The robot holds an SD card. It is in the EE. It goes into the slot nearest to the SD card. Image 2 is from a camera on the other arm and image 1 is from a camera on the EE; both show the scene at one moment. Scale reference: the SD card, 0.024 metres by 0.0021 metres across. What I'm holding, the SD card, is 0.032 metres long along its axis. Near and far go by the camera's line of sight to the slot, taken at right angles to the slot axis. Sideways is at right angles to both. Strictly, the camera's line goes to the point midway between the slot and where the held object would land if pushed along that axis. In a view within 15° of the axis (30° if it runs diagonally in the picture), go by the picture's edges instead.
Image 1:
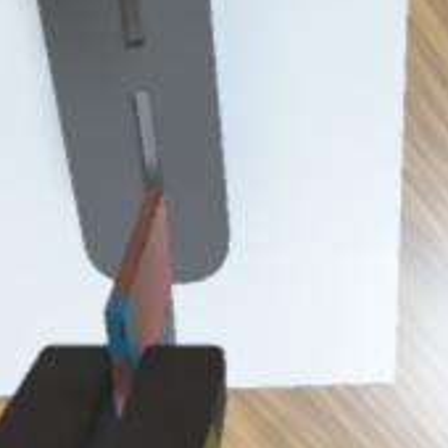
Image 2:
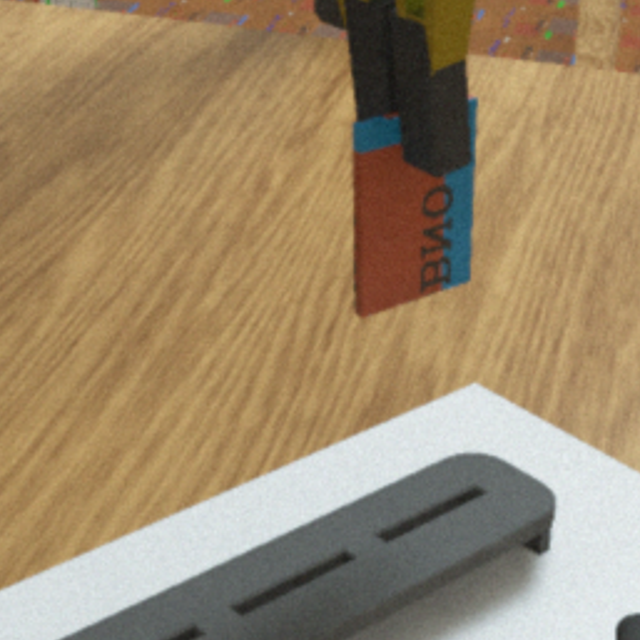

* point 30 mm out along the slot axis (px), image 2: (435, 367)
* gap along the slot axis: 39.9 mm
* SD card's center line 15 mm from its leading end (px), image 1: (148, 329)

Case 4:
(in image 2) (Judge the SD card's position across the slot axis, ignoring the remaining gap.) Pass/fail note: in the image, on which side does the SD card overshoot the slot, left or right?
Left

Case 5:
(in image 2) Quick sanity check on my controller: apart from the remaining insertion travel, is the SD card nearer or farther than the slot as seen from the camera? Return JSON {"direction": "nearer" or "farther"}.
{"direction": "farther"}

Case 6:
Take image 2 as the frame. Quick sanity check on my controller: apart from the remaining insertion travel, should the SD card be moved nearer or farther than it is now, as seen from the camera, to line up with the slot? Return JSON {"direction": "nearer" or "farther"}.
{"direction": "nearer"}

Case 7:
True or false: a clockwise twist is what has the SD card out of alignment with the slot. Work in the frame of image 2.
True

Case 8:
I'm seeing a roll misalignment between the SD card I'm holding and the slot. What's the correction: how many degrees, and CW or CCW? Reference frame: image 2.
2° CCW
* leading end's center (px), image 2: (413, 298)
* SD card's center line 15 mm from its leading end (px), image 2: (415, 213)
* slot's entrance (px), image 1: (149, 165)
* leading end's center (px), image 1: (163, 273)
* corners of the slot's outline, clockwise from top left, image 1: (131, 93), (148, 93), (166, 230), (151, 230)
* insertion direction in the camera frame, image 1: [0.00, -0.55, 0.83]
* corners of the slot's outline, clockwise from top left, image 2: (376, 534), (474, 485), (484, 491), (386, 541)
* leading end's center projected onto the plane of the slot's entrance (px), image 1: (190, 169)
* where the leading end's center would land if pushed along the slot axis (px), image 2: (410, 494)
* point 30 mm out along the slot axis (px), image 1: (122, 237)
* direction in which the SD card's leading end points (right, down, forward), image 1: [0.00, -0.55, 0.83]
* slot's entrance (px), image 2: (431, 512)

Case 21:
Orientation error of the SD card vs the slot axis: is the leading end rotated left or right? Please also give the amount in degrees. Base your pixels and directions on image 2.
0 deg
